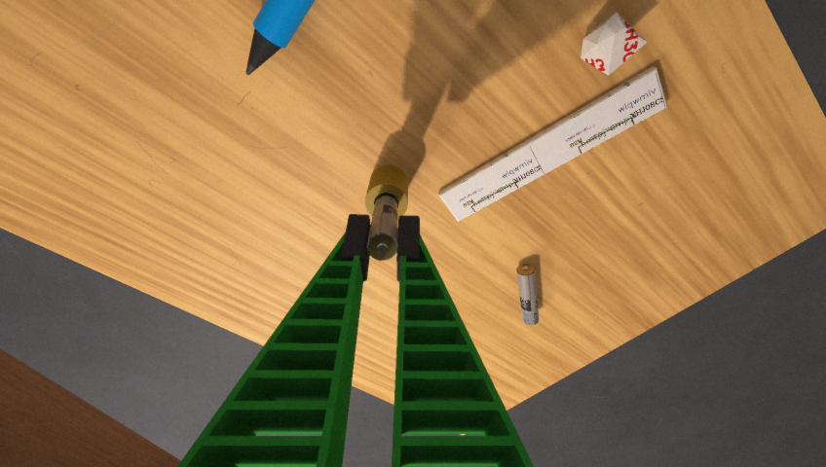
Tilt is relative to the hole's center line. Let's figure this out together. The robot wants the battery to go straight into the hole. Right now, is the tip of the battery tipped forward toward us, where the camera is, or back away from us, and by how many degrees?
Back away from us, 12 degrees.
